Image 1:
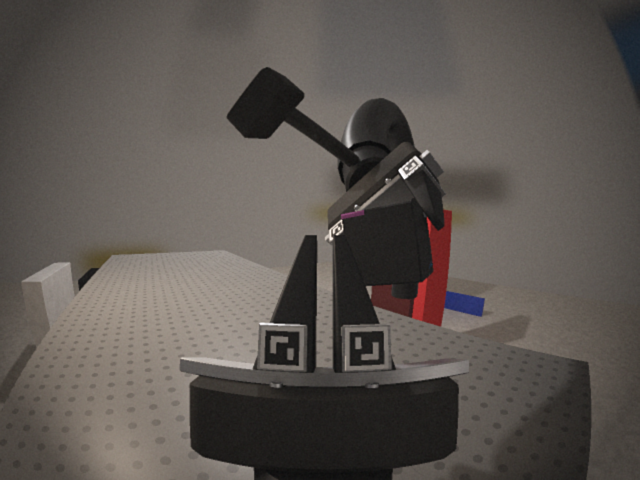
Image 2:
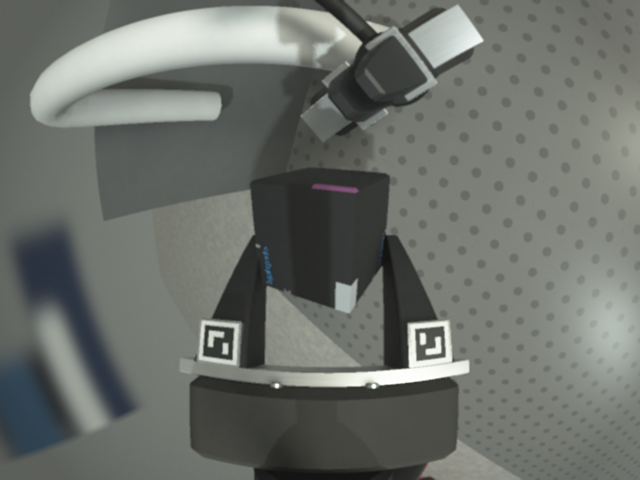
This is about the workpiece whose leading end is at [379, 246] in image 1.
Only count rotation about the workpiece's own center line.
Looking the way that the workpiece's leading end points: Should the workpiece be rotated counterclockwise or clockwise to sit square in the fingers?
Clockwise
